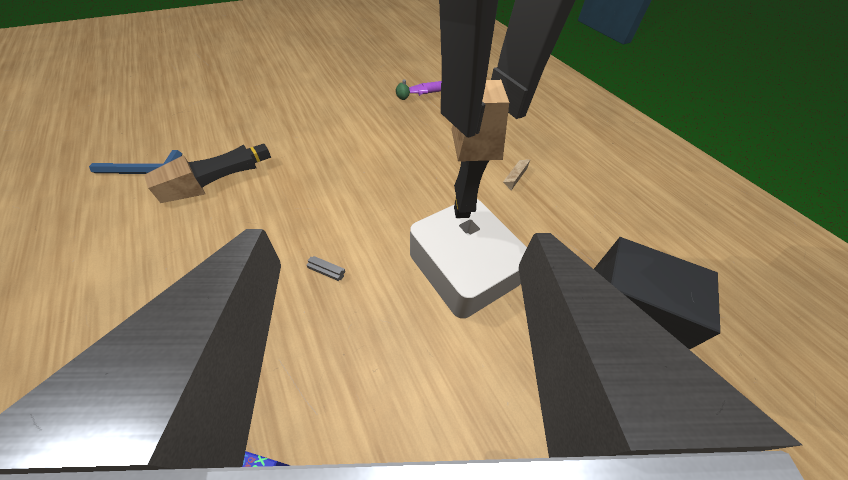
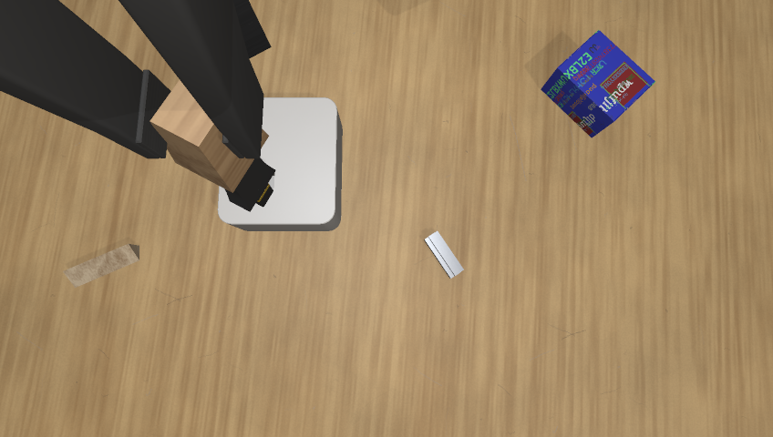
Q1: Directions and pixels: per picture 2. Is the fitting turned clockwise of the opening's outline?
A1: Yes.
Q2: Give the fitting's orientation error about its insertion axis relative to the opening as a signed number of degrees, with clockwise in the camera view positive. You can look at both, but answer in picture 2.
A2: 27.5°
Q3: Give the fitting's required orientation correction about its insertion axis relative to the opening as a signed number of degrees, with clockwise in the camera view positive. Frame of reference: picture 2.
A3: -27.5°
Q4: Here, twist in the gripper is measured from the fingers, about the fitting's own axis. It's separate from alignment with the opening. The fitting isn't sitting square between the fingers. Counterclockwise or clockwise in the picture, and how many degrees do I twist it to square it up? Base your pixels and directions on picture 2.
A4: Counterclockwise, 27.4°
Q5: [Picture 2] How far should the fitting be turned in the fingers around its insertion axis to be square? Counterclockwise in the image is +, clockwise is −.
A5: 27.4°
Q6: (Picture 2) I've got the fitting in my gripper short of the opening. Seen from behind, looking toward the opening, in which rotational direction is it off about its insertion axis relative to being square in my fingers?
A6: Clockwise
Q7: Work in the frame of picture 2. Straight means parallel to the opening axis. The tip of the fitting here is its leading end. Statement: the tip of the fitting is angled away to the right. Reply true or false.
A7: false
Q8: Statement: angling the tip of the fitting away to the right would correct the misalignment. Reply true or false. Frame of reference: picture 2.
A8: true
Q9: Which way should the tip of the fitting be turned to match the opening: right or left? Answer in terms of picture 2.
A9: Right
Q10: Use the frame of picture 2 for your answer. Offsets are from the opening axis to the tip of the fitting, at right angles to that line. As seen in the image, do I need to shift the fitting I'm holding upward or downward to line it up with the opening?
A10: upward
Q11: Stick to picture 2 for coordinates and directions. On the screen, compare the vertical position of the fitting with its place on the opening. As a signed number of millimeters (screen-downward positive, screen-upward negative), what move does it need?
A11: -9.1 mm
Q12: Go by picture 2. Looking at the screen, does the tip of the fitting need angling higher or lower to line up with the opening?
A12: Higher
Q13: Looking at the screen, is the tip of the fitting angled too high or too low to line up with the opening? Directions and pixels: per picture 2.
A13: Too low
